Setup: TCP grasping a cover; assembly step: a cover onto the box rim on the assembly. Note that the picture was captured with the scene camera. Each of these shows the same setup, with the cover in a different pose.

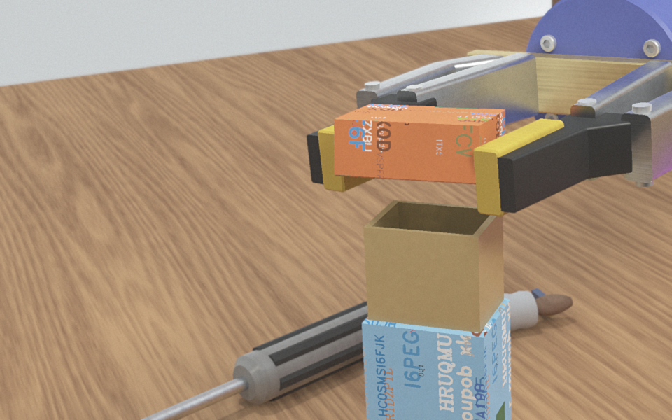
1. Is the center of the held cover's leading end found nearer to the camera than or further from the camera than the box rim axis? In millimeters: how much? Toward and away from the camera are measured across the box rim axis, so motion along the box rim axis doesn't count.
further, 1.4 mm
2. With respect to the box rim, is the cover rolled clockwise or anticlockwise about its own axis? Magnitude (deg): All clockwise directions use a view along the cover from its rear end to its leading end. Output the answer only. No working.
anticlockwise, 3°
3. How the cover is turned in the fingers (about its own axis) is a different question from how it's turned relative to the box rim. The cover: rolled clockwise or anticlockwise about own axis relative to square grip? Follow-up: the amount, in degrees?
anticlockwise, 22°
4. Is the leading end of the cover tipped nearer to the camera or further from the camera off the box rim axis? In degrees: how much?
nearer, 7°
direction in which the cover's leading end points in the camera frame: [0.01, 0.98, 0.22]

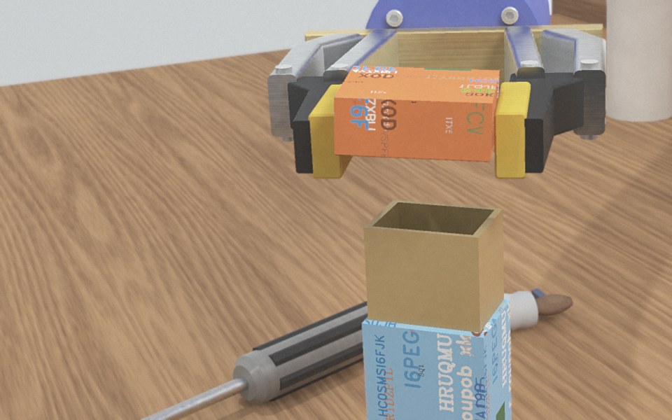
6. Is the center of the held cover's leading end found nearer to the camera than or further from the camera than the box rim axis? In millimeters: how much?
nearer, 8.5 mm
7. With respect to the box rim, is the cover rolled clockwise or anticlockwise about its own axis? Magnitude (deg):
anticlockwise, 12°
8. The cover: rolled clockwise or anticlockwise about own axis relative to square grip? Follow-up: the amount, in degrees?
0°
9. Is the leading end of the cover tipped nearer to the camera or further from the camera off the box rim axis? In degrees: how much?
further, 2°
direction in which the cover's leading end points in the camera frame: [0.01, 0.93, 0.36]
